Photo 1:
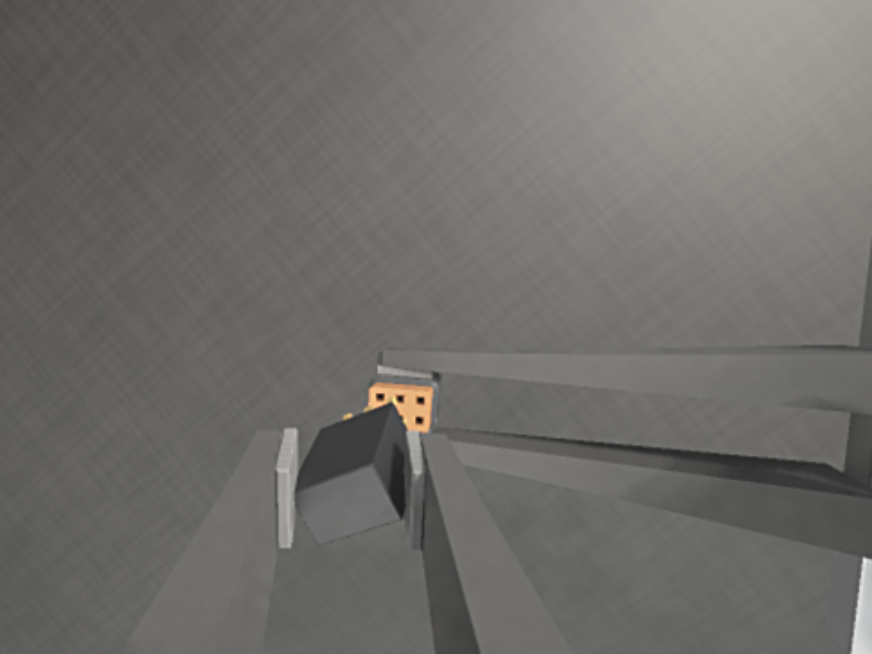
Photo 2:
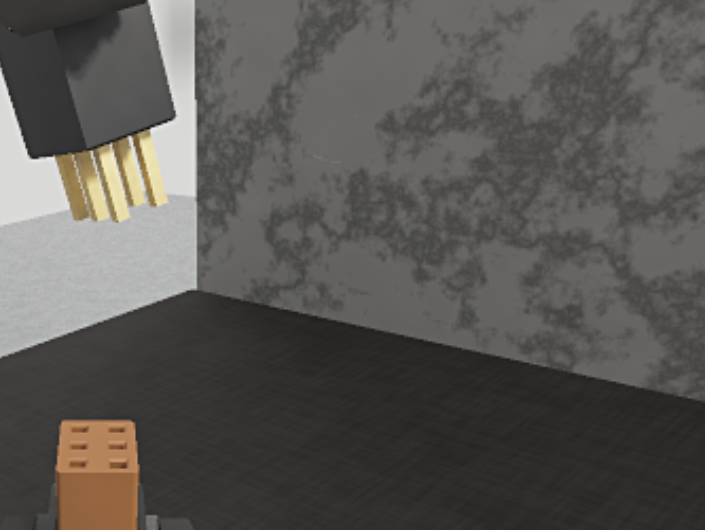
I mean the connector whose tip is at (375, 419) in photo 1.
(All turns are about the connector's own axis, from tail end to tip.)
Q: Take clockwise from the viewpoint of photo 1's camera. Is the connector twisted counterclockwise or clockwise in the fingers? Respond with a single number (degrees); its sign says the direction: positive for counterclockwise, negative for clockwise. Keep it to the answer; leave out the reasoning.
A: 28
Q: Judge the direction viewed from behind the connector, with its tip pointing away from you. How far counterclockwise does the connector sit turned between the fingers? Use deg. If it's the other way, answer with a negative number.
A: 28
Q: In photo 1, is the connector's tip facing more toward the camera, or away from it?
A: away
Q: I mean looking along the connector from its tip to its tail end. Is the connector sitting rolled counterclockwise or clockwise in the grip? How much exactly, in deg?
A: 28 degrees clockwise
